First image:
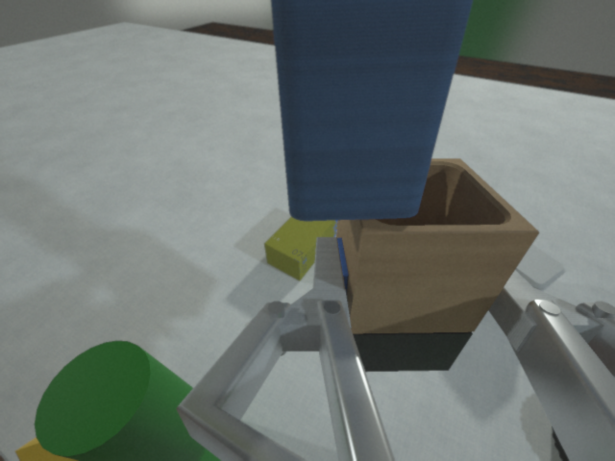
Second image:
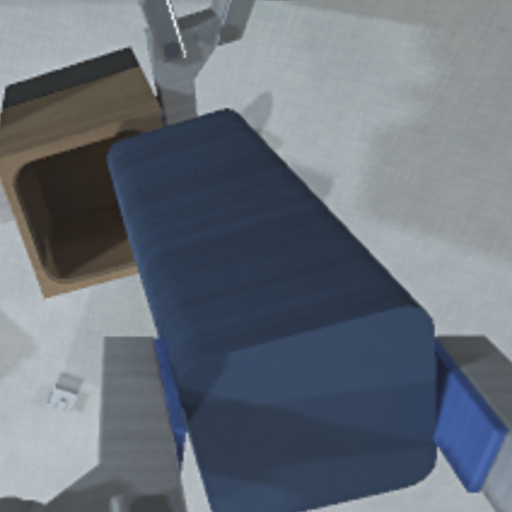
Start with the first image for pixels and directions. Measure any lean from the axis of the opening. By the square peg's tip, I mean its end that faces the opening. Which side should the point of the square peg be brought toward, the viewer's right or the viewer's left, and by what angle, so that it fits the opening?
The viewer's left, 1.7°
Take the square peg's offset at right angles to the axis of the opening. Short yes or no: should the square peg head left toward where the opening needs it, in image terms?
No
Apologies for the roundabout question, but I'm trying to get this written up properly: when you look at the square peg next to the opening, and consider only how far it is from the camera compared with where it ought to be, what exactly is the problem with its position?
It's too close to the camera
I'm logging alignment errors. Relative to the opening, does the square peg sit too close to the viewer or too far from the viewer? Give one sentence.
It sits too close to the viewer.
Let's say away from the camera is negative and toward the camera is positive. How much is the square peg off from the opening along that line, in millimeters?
+7.5 mm
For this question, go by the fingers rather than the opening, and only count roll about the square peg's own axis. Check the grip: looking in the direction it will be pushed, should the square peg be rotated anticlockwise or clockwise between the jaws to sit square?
It should be rotated clockwise between the jaws.
